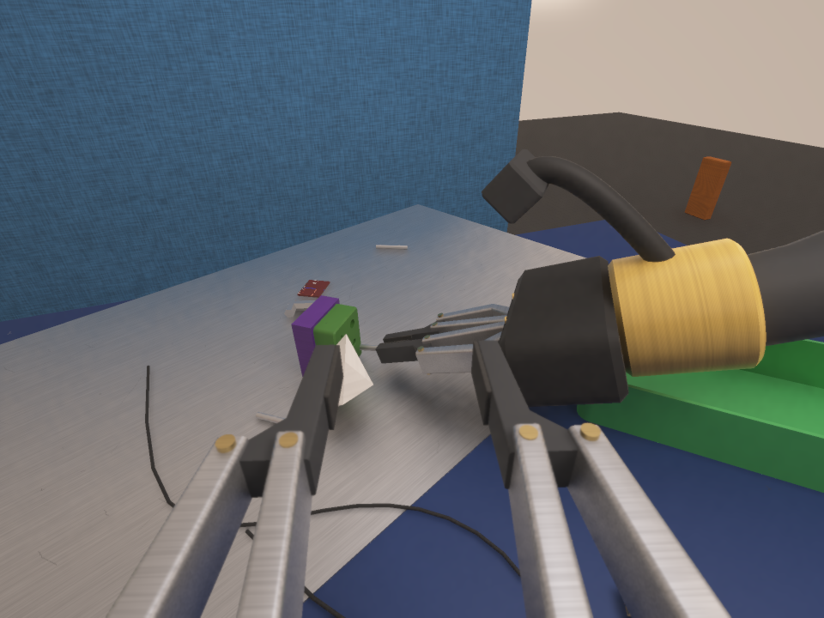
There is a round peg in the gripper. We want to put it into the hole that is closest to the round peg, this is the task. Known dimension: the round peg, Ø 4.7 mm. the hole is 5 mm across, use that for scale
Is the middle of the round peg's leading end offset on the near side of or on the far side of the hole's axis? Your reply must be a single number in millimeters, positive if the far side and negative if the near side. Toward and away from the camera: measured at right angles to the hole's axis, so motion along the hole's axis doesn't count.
2.9

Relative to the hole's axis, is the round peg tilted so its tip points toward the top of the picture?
no

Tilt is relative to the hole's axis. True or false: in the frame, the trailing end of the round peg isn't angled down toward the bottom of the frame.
True

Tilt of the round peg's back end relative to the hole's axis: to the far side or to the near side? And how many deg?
Can't tell exactly from this view: somewhere between 18° to the near side and 21° to the far side. I'd look again from closer, or from another side.

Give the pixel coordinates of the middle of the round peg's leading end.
(360, 347)

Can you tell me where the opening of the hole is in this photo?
(354, 342)

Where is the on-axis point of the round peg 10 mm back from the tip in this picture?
(372, 347)

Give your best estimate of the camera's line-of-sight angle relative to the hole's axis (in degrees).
66

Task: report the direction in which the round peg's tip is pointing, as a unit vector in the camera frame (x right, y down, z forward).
[-0.96, -0.03, 0.27]

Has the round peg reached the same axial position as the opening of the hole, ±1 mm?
no

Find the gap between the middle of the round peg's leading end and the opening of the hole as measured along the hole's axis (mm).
5.0

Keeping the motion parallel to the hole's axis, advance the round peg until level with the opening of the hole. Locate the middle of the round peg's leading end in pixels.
(355, 346)

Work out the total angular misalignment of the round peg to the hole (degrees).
8
